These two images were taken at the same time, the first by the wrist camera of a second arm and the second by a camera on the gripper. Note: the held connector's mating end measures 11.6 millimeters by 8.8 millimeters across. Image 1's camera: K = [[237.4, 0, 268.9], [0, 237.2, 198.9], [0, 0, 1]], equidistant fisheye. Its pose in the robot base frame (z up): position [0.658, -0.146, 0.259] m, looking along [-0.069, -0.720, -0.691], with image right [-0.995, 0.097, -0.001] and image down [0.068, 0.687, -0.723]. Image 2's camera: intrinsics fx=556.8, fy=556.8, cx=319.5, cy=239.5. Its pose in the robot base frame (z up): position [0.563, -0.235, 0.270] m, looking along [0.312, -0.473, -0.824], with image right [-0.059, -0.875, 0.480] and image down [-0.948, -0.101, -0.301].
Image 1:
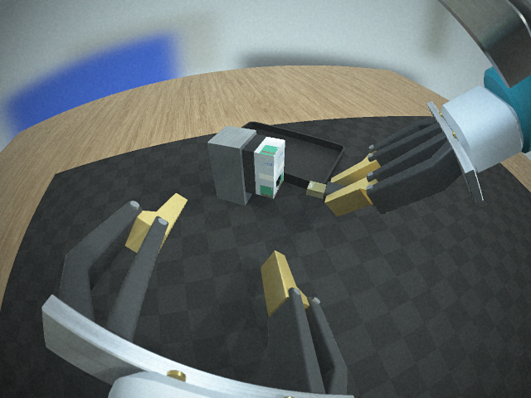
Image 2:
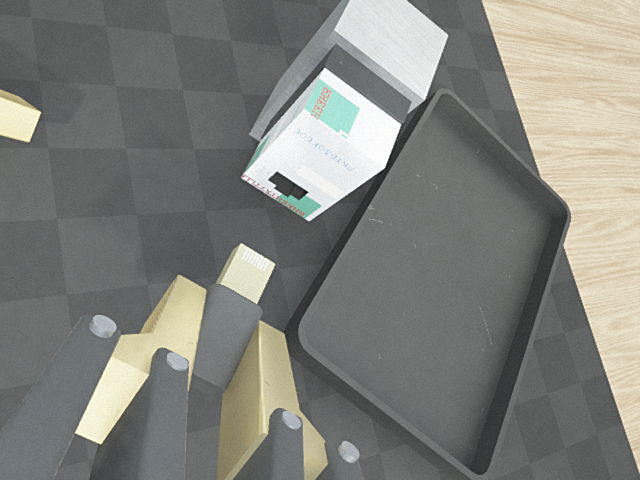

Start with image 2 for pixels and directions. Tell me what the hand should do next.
It's lined up and straight, so guide it straight in.
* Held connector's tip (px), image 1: (308, 187)
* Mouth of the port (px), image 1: (278, 180)
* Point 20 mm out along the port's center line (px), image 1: (300, 185)
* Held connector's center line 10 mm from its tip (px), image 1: (319, 190)
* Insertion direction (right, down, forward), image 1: [-0.93, -0.25, 0.26]
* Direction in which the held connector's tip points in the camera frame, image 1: [-0.93, -0.25, 0.26]
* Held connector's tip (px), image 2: (254, 256)
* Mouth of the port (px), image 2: (288, 186)
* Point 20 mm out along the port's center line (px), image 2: (263, 236)
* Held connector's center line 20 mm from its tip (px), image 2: (225, 316)
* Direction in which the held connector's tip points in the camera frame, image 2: [0.34, -0.80, 0.49]
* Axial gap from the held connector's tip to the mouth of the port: 27.0 mm
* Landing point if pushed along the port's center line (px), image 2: (288, 186)
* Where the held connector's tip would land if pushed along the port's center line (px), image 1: (278, 180)
